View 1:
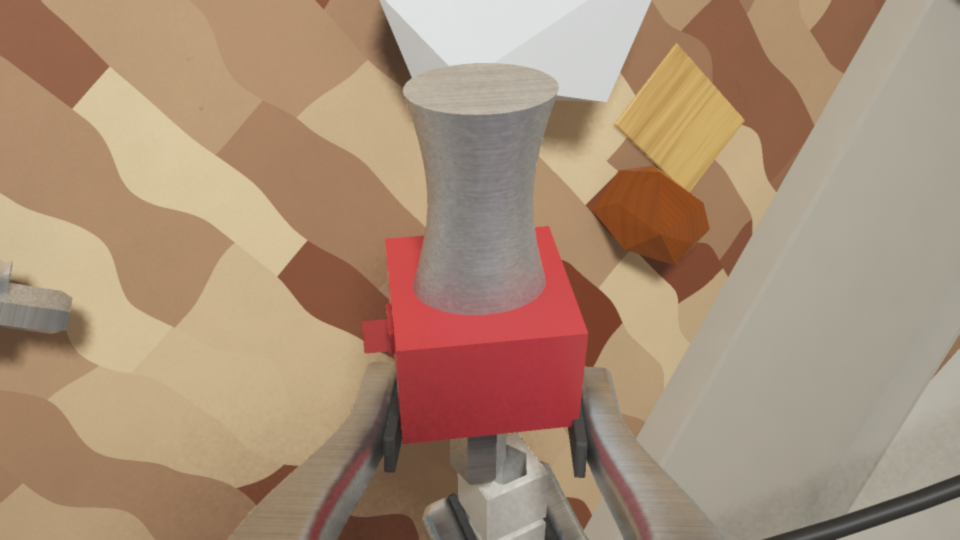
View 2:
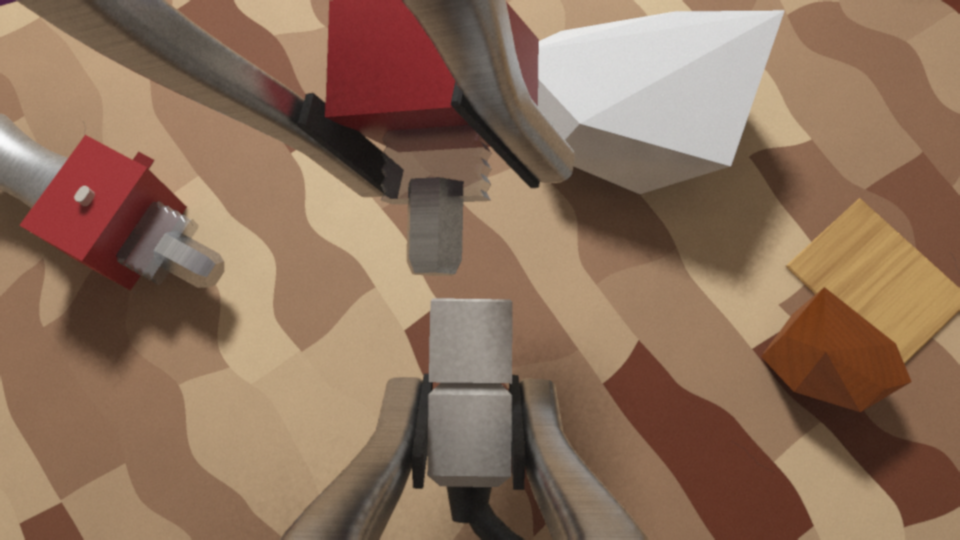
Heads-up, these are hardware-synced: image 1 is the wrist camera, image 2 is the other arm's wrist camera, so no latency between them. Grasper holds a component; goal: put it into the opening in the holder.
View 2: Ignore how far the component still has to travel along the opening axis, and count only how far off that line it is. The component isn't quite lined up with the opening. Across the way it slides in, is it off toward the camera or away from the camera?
toward

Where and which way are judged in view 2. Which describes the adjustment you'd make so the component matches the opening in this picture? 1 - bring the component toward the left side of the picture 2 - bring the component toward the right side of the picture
2

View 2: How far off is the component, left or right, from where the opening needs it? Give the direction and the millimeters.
6 mm left
